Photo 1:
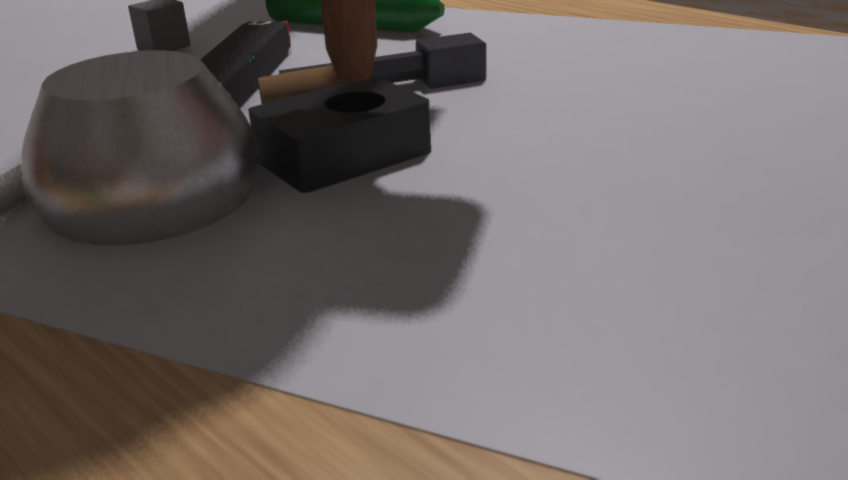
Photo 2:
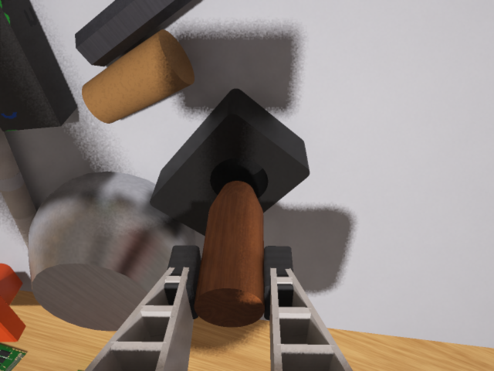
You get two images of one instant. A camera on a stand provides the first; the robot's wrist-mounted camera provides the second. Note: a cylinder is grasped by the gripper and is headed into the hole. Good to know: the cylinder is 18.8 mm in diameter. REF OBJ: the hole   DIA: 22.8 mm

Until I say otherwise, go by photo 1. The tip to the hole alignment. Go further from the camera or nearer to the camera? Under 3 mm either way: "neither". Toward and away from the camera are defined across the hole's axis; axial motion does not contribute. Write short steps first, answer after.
Photo 1: tip at (354, 76), hole at (355, 101)
Photo 2: tip at (237, 193), hole at (239, 181)
Let g be the gap along the axis, d the offset away from photo 1's camera, and s the offset to the right in photo 1
s ≈ 0.5 mm
In photo 1 it looks 9.1 mm out along the axis: 0.94 g + 0.34 d = 9.1
In photo 2 it looks 4.4 mm out along the axis: 0.63 g - 0.71 d - 0.32 s = 4.4
Solving: g = 9.1 mm, d = 1.6 mm
Answer: neither
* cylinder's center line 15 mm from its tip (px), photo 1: (350, 36)
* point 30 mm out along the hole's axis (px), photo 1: (348, 20)
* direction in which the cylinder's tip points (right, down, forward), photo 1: [0.04, 0.87, 0.49]
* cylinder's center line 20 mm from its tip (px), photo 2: (234, 234)
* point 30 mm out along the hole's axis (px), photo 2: (234, 239)
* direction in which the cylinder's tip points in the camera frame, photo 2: [0.03, -0.63, 0.77]
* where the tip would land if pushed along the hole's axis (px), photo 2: (238, 178)
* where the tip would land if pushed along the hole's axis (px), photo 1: (356, 100)
